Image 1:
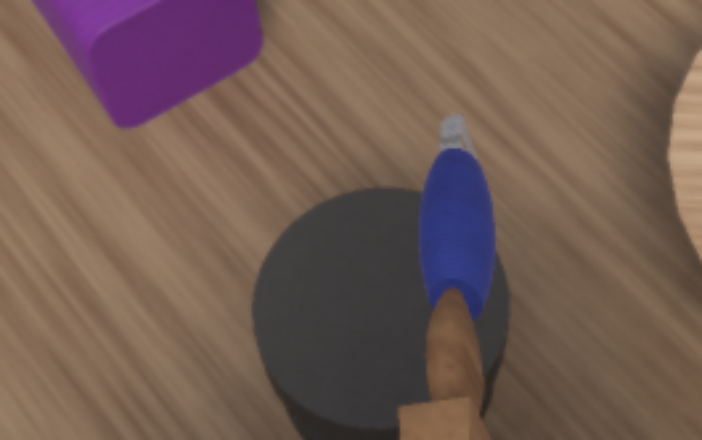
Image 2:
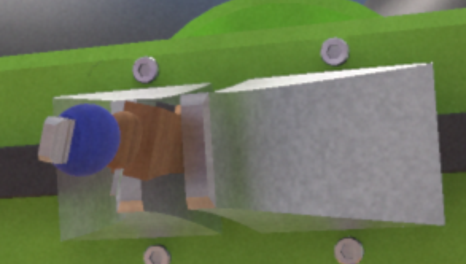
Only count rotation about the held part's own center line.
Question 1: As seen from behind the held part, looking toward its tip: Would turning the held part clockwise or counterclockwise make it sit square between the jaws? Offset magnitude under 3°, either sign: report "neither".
Clockwise

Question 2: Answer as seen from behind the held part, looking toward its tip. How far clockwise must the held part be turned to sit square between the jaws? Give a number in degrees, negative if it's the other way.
+16

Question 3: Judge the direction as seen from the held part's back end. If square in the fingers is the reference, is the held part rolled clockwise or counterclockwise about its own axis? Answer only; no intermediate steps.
Counterclockwise

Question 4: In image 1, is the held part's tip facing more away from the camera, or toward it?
Away
